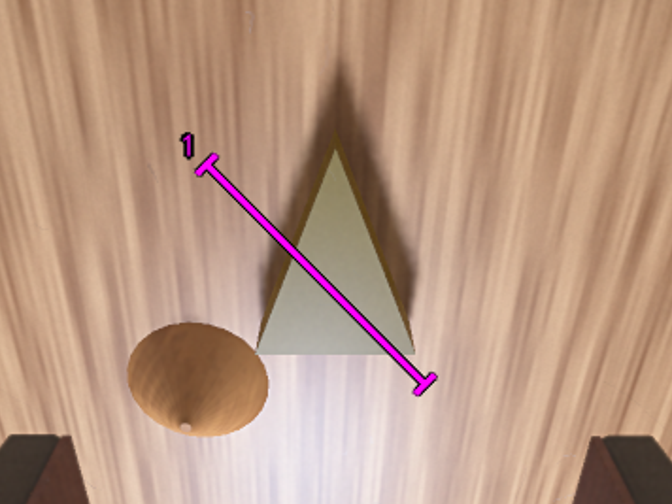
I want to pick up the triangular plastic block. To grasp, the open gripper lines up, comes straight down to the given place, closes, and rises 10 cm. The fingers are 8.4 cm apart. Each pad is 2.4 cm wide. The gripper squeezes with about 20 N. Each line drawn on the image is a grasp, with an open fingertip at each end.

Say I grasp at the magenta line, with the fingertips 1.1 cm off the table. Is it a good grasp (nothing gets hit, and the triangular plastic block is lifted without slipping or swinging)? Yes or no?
Yes
